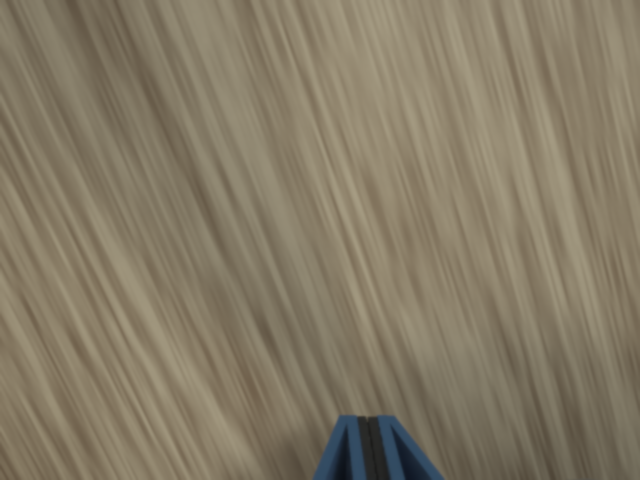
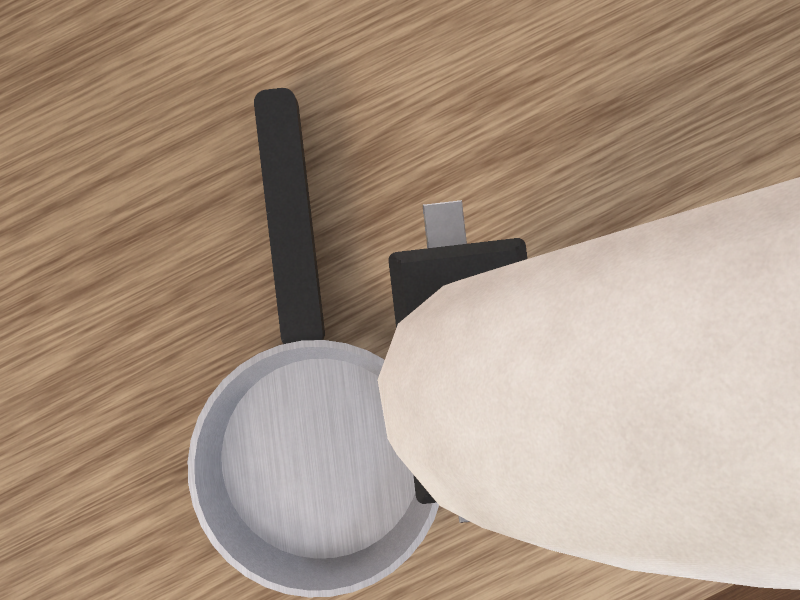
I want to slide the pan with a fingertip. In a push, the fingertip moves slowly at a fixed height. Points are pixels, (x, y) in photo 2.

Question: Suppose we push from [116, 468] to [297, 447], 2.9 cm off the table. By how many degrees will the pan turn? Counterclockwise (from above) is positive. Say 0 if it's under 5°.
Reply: 0
